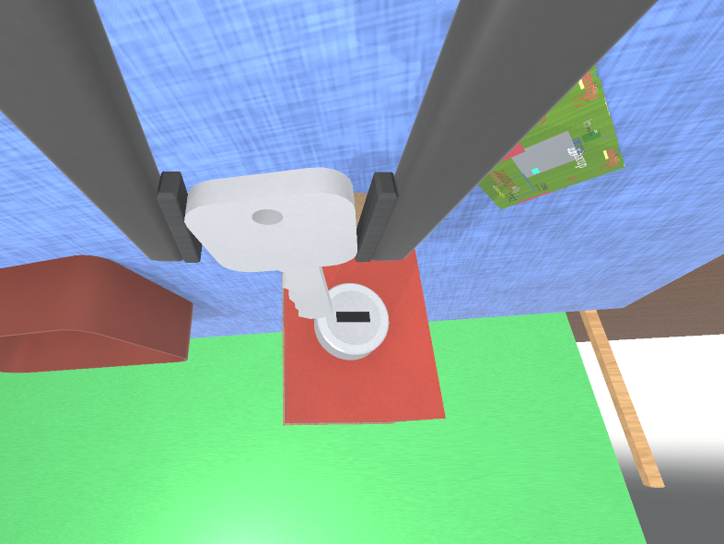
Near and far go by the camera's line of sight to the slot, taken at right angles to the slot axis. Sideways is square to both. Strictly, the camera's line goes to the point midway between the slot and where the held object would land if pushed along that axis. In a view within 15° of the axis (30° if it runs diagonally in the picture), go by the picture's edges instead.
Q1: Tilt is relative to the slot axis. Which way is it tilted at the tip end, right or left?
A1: right
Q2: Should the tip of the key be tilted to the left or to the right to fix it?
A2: The tip should be tilted to the left.
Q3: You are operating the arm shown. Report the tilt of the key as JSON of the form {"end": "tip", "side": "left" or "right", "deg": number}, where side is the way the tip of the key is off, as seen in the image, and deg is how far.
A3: {"end": "tip", "side": "right", "deg": 10}
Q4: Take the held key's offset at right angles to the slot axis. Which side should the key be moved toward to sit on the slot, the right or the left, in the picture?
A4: right
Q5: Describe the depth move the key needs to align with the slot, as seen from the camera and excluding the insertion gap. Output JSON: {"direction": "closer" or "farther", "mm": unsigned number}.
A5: {"direction": "farther", "mm": 6.9}
